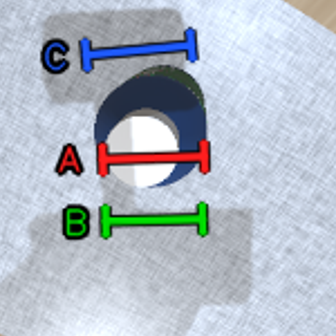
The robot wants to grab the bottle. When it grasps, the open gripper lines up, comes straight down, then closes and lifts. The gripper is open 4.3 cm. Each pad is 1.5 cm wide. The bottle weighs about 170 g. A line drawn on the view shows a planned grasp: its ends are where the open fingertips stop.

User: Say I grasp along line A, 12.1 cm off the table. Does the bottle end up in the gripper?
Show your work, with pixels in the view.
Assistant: Open fingertips: (102, 159) and (204, 156)
Way in: clear.
The fingers overlap it by 2.1 cm from their tips.
Width at the pads: 2.7 cm
Once gripped, the pads press on it head-on.
Weight: about 170 g
Center of mass: (156, 120), 0.8 cm horizontally from the middle of where it's gripped
The pads can hold that.
Answer: Yes
